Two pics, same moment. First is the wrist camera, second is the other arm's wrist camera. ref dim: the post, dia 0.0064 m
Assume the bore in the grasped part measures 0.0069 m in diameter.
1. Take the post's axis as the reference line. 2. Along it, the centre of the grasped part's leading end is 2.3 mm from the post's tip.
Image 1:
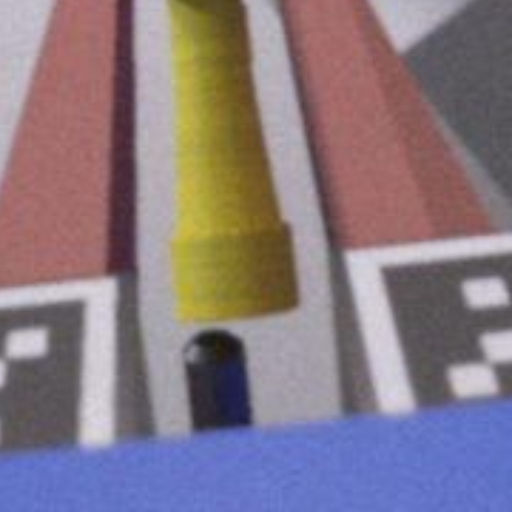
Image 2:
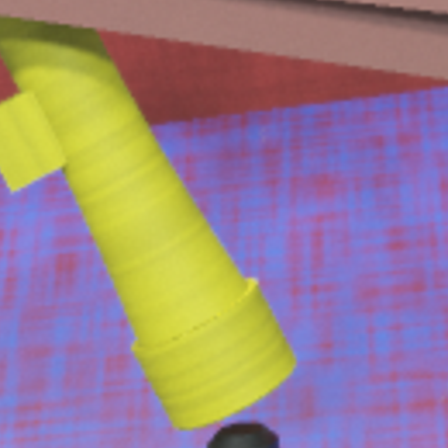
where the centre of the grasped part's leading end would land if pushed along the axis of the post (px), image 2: (238, 419)
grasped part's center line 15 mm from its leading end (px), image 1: (222, 159)
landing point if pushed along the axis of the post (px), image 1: (241, 334)
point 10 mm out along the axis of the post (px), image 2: (228, 316)
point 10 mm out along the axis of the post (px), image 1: (201, 243)
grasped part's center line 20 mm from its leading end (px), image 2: (128, 192)
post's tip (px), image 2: (241, 428)

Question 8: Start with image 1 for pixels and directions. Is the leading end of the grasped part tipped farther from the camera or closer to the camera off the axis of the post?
closer
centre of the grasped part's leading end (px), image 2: (236, 395)
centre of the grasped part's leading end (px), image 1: (239, 313)
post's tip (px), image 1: (212, 338)
